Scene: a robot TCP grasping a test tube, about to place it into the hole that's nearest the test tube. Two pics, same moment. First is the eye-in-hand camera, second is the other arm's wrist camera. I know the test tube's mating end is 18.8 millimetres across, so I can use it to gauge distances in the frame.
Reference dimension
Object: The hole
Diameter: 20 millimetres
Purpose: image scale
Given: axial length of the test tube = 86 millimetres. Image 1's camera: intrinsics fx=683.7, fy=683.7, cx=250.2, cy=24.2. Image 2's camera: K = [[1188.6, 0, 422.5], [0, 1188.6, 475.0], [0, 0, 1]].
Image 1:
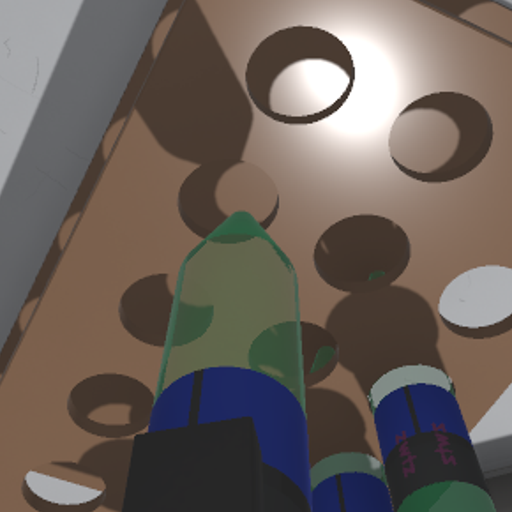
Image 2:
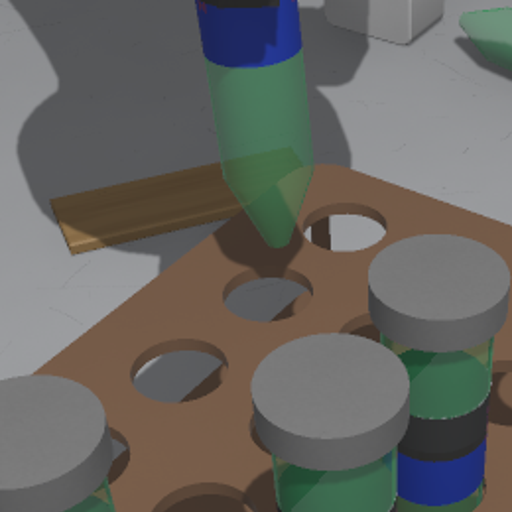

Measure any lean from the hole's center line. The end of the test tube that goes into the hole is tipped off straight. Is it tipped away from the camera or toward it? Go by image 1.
away
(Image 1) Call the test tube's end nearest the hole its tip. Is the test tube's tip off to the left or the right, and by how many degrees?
The right, 3°
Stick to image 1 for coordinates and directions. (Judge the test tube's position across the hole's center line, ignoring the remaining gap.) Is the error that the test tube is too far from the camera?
No
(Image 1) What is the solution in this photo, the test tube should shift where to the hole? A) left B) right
A
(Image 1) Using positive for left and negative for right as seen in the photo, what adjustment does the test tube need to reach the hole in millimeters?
+2.4 mm
